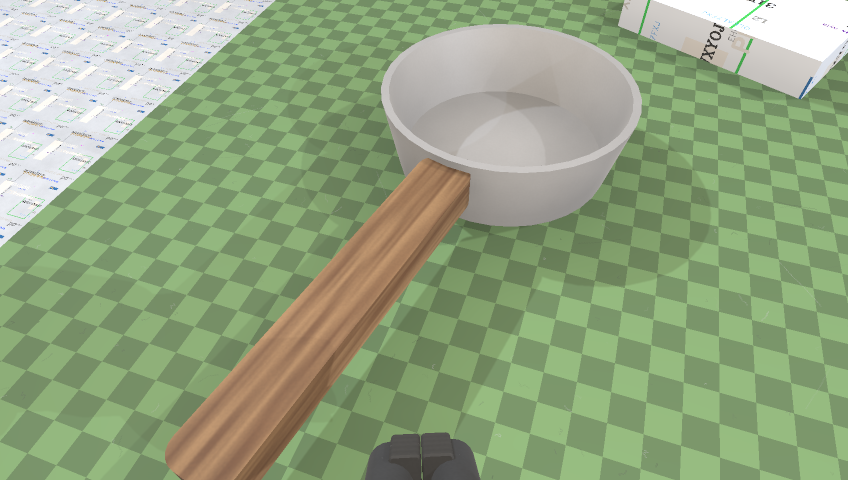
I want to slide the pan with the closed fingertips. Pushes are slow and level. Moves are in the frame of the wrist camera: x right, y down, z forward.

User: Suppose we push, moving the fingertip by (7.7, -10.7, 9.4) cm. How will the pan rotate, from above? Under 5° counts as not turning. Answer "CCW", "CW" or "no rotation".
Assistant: CCW

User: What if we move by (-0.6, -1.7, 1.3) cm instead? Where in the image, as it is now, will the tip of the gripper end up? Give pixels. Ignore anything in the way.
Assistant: (399, 383)

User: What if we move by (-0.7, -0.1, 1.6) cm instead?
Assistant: (396, 436)
